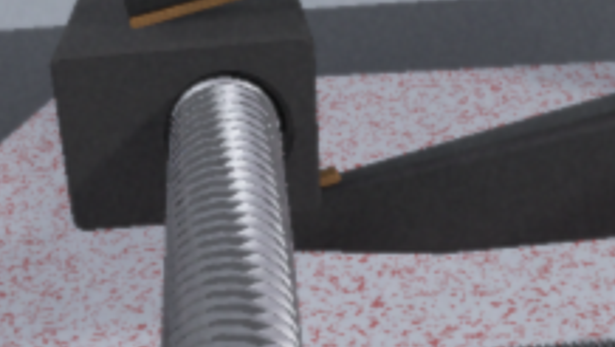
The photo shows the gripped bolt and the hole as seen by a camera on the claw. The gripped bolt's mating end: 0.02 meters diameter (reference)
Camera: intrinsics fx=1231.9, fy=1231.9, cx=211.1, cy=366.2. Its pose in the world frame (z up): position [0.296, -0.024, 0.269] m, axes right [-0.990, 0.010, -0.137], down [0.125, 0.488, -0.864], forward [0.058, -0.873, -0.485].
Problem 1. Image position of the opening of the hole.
(229,135)

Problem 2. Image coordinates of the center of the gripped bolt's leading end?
(224,126)

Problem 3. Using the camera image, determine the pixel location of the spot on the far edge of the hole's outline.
(232,190)

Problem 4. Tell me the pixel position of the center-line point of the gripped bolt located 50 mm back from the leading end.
(229,283)

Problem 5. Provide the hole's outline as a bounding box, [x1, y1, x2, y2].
[170, 77, 287, 190]

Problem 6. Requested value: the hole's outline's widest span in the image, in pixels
117 px

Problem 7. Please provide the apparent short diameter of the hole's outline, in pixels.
113 px

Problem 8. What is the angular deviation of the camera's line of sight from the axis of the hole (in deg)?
17°

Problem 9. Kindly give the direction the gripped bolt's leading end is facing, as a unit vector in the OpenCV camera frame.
[-0.01, -0.62, 0.78]

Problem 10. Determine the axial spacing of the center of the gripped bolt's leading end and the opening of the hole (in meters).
0.0027 m

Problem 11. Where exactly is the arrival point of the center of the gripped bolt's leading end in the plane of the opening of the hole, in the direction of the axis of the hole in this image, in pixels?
(224,121)

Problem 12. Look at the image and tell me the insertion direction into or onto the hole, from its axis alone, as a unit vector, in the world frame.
[0.00, -1.00, -0.02]

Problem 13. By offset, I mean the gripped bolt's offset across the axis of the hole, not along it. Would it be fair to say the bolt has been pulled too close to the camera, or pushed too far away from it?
pulled

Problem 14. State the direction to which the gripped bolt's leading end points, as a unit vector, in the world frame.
[-0.02, -0.99, 0.16]

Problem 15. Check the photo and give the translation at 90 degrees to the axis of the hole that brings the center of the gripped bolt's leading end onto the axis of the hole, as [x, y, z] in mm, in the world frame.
[-0.6, 0.1, -2.6]

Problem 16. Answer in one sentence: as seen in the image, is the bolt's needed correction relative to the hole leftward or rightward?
Its needed correction is rightward.

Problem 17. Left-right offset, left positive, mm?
0.8 mm

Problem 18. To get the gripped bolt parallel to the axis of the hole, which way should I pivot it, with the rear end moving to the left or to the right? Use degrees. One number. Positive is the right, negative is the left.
1

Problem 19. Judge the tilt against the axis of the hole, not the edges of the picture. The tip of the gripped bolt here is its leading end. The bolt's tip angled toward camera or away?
toward

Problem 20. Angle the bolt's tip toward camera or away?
away
